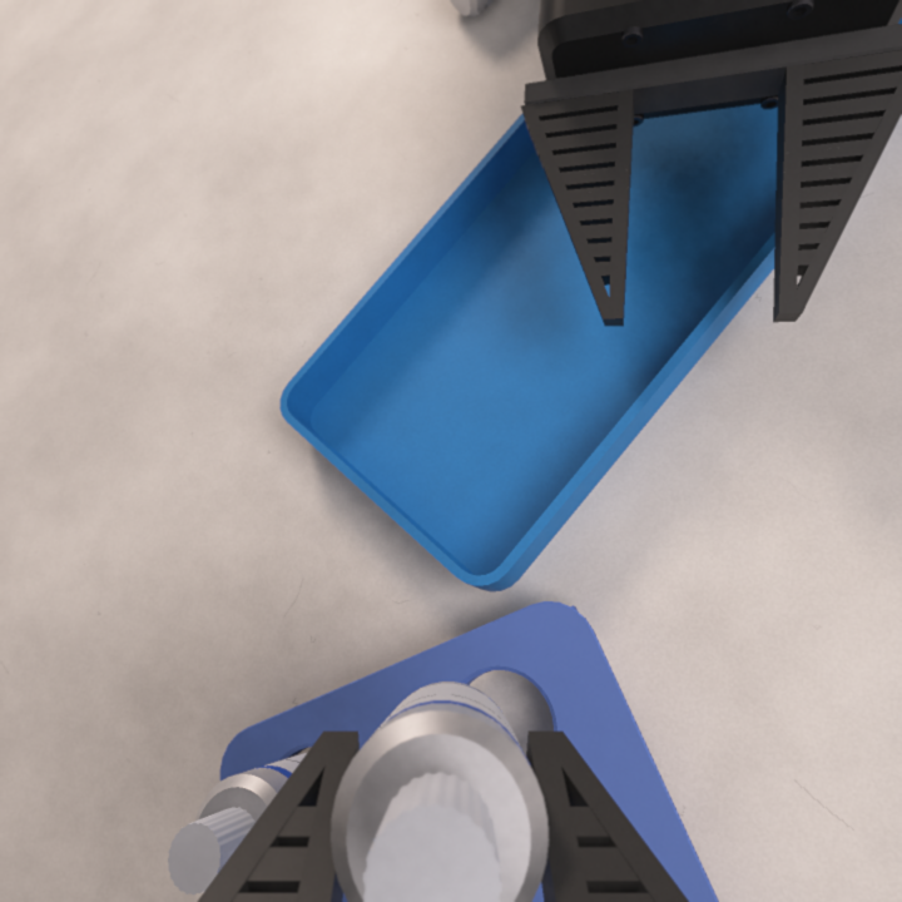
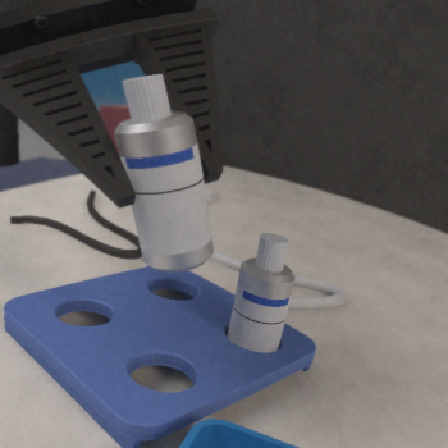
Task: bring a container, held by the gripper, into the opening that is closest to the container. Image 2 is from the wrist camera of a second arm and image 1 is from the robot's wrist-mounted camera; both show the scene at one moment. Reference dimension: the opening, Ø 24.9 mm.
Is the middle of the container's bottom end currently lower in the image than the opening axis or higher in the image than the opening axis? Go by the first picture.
Higher

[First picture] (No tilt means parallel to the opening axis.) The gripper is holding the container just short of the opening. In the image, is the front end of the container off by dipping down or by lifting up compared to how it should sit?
up

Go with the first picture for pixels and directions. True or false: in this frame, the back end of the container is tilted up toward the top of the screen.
False

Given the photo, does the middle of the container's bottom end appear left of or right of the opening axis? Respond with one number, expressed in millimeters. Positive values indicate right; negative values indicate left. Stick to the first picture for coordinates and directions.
-0.3

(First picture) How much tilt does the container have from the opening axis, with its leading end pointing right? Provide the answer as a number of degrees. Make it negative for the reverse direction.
-15

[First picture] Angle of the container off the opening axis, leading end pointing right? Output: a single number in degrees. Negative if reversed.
-15

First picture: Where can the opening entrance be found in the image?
(499, 726)

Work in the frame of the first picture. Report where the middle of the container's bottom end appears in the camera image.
(448, 750)

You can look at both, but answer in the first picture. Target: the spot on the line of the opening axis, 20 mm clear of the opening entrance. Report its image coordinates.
(480, 737)

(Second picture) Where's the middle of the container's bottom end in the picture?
(179, 259)

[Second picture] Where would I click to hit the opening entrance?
(163, 369)

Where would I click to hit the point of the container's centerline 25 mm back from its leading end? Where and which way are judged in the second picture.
(165, 183)

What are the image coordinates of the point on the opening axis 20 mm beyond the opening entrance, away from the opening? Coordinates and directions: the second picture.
(170, 320)

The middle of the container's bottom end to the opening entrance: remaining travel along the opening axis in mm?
42.3 mm

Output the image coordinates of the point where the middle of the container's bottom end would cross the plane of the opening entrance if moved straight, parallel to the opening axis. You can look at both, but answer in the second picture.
(164, 370)

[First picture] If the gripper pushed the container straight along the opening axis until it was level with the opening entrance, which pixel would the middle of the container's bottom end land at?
(498, 723)

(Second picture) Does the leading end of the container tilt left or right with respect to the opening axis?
Right
